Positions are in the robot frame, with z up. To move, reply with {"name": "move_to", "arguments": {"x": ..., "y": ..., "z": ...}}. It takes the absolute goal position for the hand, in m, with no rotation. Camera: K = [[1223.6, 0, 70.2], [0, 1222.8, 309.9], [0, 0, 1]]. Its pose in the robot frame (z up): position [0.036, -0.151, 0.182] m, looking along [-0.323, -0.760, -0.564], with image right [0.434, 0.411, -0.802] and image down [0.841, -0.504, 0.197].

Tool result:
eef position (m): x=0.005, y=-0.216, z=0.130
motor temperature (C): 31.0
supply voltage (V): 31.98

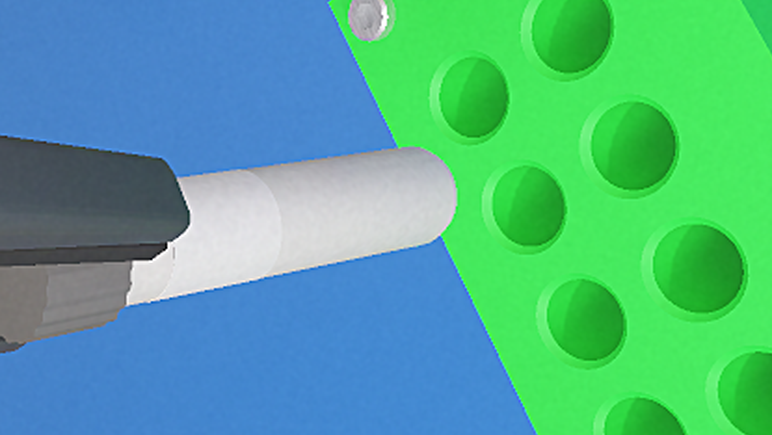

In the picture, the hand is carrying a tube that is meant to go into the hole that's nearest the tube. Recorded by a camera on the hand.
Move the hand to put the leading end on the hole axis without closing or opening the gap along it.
{"name": "move_to", "arguments": {"x": 0.005, "y": -0.216, "z": 0.130}}
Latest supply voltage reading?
31.98 V
